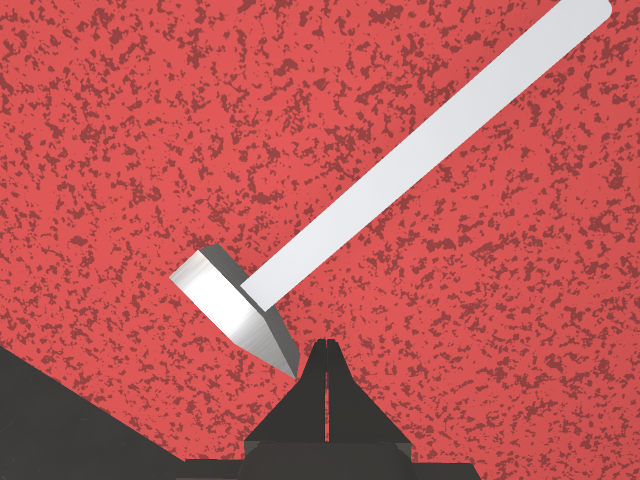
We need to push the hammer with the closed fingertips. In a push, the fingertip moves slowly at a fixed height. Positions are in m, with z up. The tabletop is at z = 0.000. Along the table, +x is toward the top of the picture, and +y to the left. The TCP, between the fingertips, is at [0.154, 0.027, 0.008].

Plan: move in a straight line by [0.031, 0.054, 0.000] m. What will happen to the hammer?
It slides, and turns clockwise by about 20° (seen from above).

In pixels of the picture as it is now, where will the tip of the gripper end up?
[238, 297]

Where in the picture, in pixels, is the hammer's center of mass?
[260, 285]

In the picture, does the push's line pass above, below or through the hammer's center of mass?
Below it
